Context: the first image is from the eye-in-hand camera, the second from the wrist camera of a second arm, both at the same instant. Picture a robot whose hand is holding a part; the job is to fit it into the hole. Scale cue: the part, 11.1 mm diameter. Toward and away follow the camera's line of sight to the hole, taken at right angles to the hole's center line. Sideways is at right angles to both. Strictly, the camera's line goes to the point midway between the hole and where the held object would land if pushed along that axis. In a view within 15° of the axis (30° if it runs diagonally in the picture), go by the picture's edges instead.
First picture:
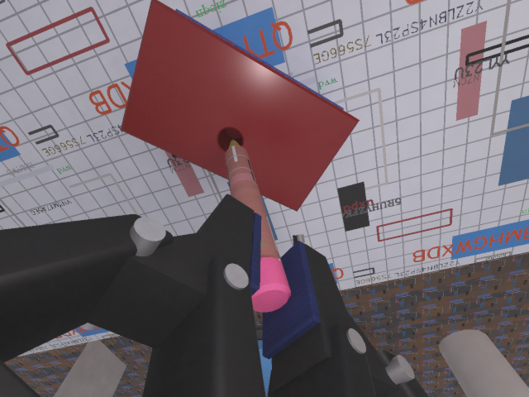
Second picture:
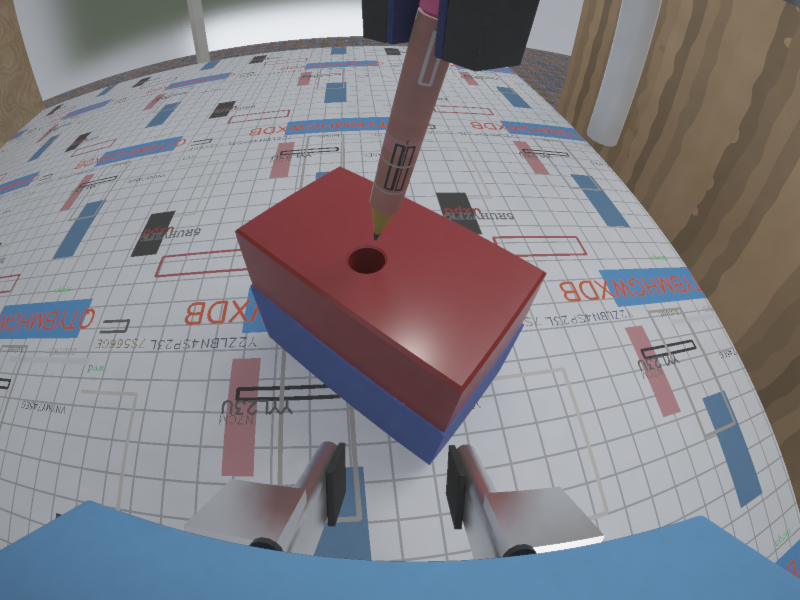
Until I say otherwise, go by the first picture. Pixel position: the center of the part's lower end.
[232, 139]
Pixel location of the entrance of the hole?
[230, 140]
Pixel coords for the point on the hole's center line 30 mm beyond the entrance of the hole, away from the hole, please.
[222, 158]
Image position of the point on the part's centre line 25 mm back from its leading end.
[237, 160]
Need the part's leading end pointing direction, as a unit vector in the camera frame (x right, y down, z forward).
[-0.19, -0.58, 0.79]
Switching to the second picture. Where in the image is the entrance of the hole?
[366, 258]
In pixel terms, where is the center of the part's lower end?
[375, 239]
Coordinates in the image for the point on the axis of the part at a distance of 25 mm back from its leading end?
[387, 194]
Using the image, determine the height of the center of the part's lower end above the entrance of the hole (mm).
8.0
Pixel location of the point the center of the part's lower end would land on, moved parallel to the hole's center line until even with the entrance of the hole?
[375, 254]
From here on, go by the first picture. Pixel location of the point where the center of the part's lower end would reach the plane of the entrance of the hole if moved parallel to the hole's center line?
[234, 135]
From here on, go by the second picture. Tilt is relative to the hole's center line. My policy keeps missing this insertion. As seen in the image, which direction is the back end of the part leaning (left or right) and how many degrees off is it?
Right, 9 degrees
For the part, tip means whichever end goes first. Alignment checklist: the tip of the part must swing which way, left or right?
right
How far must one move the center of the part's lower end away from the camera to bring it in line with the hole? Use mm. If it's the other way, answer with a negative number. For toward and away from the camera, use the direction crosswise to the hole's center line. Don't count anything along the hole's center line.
-2.5
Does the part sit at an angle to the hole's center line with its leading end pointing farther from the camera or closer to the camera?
Farther
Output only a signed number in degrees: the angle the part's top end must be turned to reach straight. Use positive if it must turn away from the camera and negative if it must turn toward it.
10
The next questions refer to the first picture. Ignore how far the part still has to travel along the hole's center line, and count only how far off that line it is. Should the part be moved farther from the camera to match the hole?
Yes
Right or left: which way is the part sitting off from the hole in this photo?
right
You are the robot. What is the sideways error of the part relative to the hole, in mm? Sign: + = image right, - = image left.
+1.0 mm
